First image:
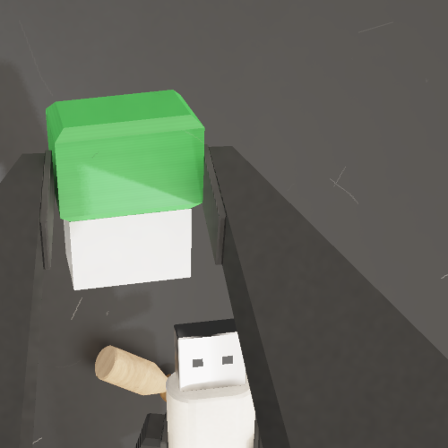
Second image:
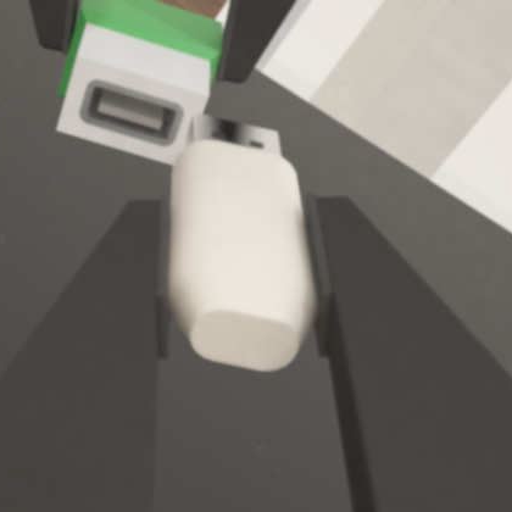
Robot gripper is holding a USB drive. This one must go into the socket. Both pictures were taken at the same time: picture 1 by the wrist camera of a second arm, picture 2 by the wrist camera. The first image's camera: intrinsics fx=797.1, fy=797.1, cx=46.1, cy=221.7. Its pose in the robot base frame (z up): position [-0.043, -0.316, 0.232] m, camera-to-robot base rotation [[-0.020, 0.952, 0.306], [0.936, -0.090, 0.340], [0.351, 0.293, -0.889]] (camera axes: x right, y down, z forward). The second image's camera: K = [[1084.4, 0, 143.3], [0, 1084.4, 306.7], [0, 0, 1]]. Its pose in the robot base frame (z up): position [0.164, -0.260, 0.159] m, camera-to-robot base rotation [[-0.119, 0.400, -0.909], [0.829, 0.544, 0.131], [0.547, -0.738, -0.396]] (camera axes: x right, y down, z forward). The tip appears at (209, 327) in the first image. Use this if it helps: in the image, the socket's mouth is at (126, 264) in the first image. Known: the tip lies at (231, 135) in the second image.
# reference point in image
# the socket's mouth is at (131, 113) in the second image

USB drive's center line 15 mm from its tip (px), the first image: (210, 393)
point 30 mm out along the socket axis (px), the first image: (130, 397)
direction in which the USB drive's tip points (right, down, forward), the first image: [-0.10, -0.88, -0.47]
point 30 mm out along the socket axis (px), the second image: (114, 215)
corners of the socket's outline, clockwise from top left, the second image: (94, 84), (177, 110), (167, 141), (85, 116)
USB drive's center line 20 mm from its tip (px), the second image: (236, 209)
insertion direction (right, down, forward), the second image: [0.06, -0.57, 0.82]
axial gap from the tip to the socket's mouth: 10.9 mm
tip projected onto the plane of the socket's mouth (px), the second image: (231, 102)
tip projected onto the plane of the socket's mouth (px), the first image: (210, 274)
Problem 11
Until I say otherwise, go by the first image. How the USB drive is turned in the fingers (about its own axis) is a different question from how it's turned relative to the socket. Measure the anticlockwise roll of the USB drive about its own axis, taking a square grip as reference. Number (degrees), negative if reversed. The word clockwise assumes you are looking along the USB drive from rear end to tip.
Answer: -16
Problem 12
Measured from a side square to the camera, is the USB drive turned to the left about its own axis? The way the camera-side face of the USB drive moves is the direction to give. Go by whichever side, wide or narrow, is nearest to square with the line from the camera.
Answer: no
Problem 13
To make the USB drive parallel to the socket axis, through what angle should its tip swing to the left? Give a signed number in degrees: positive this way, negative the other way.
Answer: -2
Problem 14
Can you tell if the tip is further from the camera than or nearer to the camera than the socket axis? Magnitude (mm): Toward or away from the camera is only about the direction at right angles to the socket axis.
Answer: 3.2 mm nearer
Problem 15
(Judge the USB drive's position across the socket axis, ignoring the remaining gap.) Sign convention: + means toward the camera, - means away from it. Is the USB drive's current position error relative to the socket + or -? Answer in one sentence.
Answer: The error is +.
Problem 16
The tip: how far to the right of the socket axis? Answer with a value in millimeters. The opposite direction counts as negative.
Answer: 14.4
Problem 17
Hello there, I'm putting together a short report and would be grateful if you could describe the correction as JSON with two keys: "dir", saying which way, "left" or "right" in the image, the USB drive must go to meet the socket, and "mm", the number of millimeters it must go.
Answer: {"dir": "left", "mm": 14.4}
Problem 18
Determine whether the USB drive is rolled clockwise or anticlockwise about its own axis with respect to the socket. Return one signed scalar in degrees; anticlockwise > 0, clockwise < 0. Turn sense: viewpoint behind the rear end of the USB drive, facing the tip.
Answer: 3
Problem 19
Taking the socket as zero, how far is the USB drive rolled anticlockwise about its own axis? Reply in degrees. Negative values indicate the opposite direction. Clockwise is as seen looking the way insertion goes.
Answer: 3
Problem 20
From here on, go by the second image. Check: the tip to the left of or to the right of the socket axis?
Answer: right
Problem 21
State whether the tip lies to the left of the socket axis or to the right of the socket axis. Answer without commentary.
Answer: right
